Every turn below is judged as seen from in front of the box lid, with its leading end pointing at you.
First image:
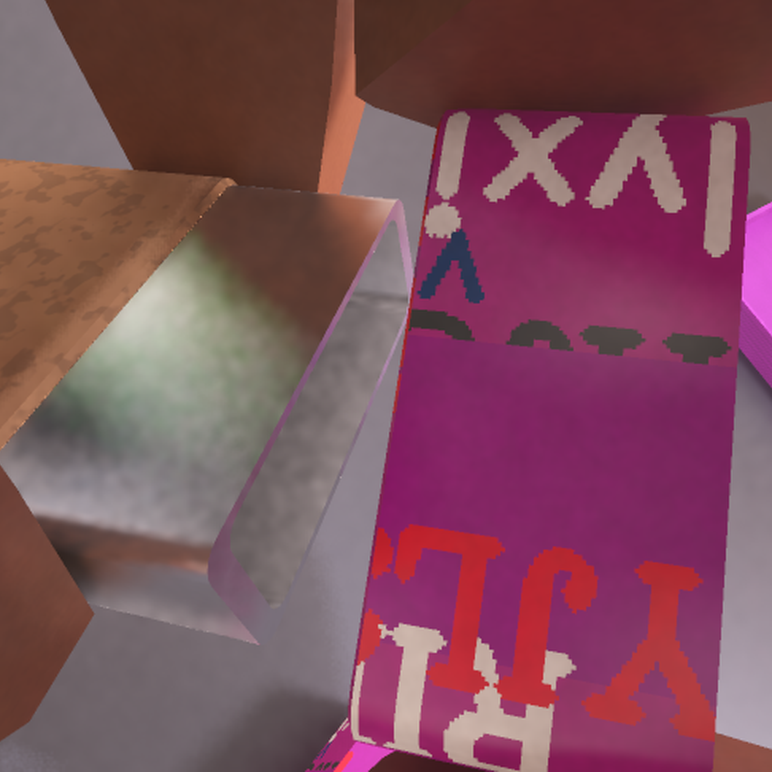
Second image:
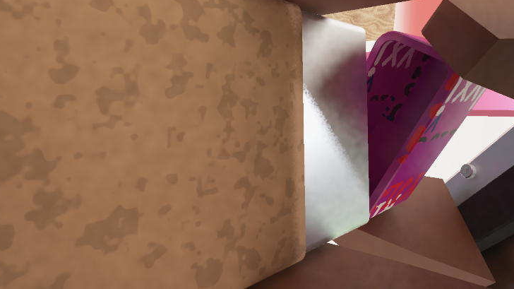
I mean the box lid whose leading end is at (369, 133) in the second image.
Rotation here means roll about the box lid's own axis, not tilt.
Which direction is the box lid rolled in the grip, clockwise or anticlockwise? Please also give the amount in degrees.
10.5° anticlockwise
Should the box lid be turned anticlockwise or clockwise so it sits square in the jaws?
Clockwise
